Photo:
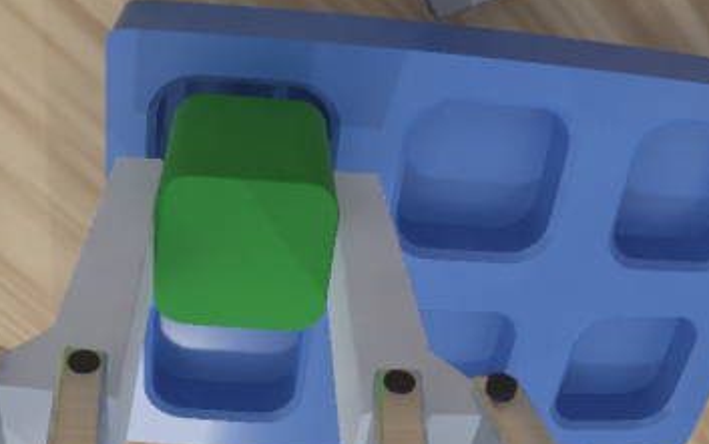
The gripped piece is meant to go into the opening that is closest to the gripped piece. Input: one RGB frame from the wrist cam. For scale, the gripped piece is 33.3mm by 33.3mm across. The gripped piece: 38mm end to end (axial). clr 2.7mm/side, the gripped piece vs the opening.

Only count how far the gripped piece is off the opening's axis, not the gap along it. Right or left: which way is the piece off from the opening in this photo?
It's off to the right.
